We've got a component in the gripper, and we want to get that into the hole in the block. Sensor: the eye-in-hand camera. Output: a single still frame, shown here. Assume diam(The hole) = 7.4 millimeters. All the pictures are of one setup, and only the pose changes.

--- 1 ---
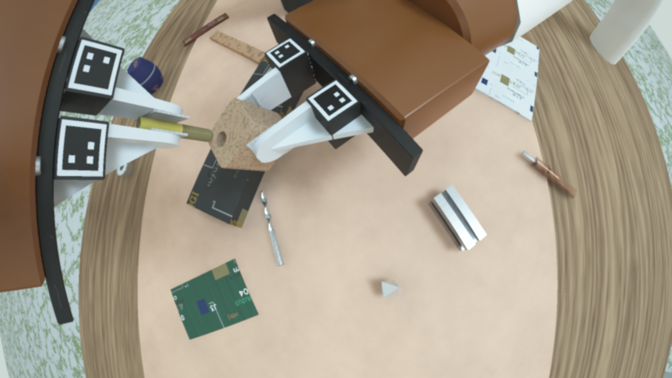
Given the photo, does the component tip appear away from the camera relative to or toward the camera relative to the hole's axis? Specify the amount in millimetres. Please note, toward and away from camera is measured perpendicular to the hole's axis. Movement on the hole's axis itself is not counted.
0.0 mm
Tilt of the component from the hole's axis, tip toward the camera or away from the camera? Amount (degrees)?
Toward, 0.3°
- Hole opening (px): (221,139)

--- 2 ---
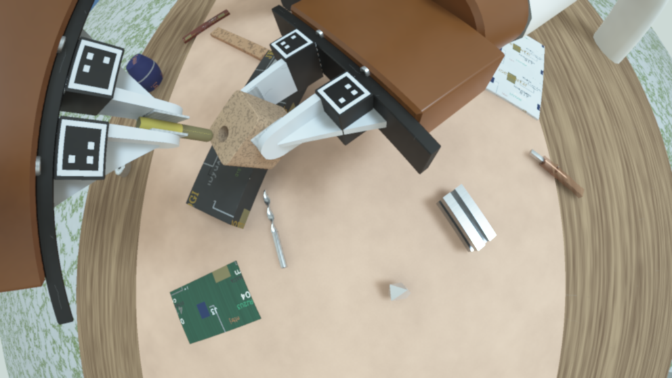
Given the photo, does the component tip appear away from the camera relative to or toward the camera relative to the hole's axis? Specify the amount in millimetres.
Away, 7.2 mm
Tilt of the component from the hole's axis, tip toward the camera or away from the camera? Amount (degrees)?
0.0°
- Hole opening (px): (223,134)
